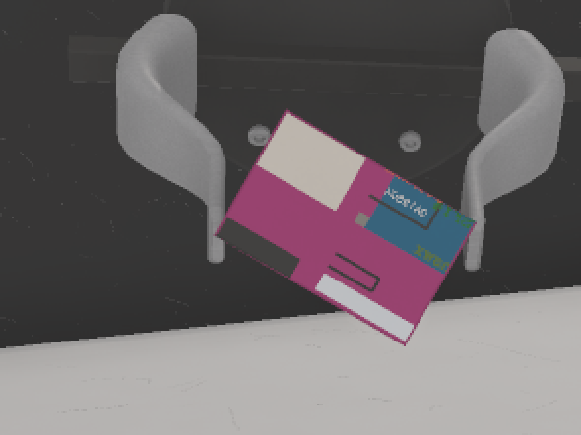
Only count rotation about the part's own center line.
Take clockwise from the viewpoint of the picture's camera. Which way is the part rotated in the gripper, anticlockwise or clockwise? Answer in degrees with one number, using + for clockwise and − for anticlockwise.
28
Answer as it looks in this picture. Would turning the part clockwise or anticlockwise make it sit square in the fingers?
Anticlockwise
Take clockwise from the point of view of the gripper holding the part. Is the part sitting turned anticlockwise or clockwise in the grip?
Anticlockwise
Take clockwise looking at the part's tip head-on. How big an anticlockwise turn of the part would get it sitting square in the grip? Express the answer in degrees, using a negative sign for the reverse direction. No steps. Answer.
28
